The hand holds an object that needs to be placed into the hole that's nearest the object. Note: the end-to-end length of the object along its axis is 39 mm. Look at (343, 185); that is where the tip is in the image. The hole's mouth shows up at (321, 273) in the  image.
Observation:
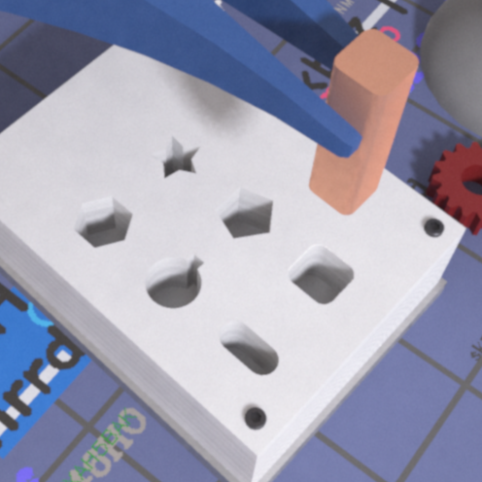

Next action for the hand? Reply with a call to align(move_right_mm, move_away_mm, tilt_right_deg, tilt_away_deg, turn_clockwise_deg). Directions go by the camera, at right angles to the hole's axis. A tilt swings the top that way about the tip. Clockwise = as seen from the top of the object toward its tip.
align(0.4, -0.2, 0, 0, 0)

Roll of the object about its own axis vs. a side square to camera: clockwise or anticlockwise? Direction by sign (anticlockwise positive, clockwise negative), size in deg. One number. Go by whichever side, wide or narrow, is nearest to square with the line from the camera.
-26
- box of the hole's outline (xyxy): [283, 240, 358, 308]
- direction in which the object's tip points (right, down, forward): [-0.01, 0.50, 0.86]
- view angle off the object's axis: 32°
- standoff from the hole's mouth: 38.7 mm
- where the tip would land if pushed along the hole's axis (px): (319, 272)
